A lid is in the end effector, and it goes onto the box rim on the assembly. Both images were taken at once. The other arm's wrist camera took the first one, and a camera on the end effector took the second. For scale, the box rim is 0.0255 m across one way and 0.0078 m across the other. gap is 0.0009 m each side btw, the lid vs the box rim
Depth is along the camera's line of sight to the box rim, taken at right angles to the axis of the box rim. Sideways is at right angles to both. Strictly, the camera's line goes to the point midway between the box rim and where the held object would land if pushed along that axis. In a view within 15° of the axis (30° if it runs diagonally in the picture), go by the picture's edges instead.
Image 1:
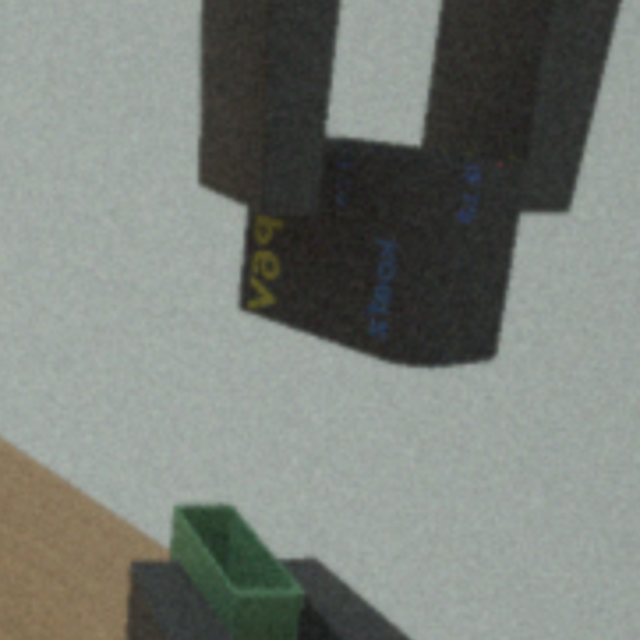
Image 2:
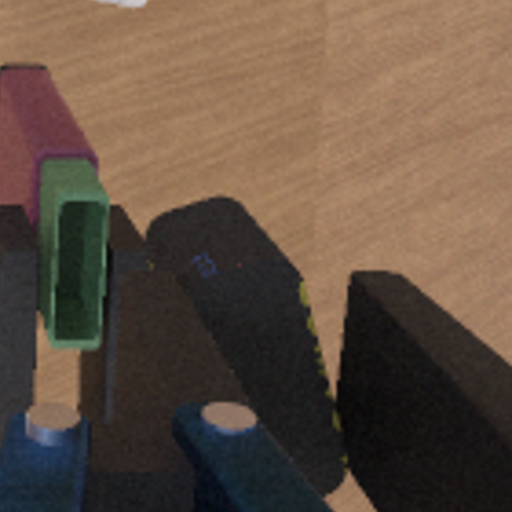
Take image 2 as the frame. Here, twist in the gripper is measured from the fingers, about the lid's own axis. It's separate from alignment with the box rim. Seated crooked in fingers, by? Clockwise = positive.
-18.7°
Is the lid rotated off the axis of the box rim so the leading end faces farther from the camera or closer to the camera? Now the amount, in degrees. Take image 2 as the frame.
0.0 degrees
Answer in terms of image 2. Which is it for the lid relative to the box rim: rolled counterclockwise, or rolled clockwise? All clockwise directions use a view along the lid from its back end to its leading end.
counterclockwise
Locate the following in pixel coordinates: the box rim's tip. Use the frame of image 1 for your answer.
(233, 545)
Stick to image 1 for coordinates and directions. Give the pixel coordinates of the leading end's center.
(356, 330)
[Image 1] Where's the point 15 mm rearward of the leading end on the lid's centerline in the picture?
(373, 201)
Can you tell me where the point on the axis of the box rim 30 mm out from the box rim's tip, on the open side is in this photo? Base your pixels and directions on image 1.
(258, 296)
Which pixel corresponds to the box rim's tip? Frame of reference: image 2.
(79, 272)
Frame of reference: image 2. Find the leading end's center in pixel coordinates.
(217, 311)
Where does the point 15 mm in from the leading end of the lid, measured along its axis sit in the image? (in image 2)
(252, 365)
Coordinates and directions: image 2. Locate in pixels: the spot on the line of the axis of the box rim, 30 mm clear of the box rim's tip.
(118, 366)
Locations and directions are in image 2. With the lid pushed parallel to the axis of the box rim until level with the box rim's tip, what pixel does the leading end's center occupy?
(172, 240)
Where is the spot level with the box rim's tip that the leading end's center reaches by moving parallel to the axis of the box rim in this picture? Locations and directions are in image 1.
(331, 526)
